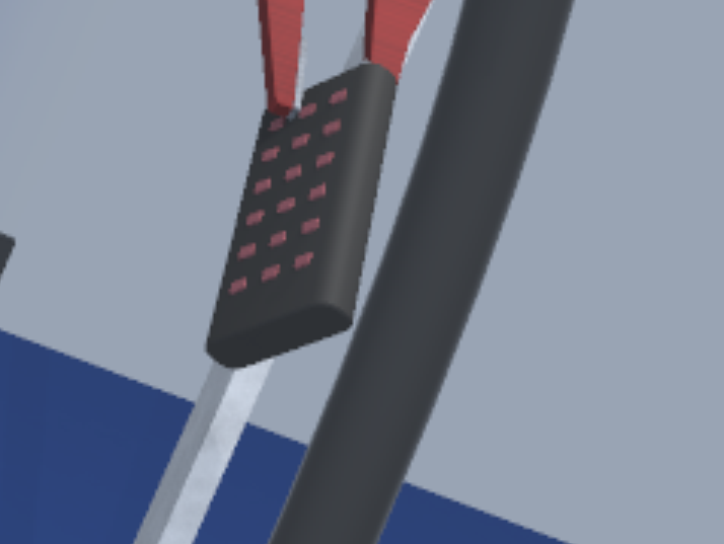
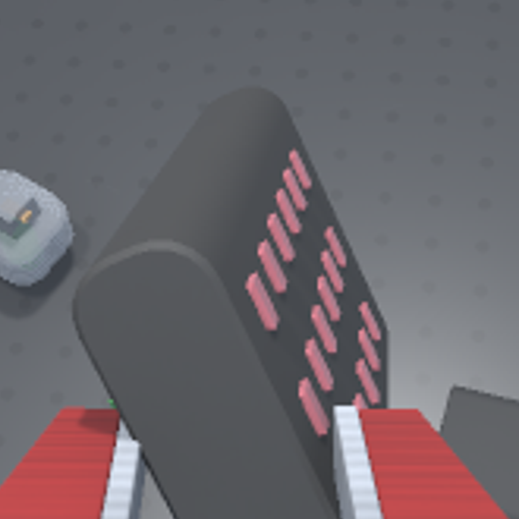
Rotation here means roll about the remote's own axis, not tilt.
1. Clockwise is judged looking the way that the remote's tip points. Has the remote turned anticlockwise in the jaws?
yes

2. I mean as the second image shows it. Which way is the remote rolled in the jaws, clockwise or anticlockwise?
anticlockwise

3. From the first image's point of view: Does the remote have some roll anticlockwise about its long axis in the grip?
no
